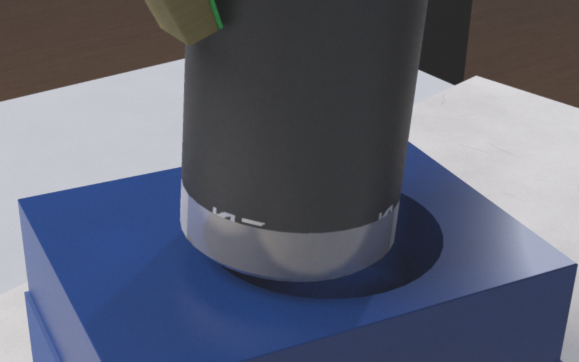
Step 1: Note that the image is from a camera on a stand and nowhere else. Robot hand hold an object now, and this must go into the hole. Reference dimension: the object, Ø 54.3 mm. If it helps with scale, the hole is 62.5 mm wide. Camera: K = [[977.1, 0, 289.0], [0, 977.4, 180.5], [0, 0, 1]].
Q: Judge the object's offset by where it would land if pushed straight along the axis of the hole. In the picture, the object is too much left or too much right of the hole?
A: Too much left
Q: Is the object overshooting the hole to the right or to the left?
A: left
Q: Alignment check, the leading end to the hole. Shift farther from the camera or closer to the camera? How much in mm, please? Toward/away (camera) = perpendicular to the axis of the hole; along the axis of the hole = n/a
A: 6.4 mm farther
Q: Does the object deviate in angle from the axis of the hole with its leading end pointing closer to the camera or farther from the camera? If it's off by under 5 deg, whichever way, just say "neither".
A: neither
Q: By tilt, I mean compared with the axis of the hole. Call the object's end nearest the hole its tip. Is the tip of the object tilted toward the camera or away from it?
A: toward
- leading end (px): [287, 229]
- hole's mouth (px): [323, 230]
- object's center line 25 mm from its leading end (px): [295, 138]
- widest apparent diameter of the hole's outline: 240 px
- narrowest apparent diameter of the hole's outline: 122 px
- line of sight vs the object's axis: 61.3 deg
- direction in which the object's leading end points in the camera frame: [-0.08, 0.90, 0.44]
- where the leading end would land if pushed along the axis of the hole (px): [287, 242]
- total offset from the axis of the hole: 11.2 mm
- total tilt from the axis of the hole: 3.7 deg
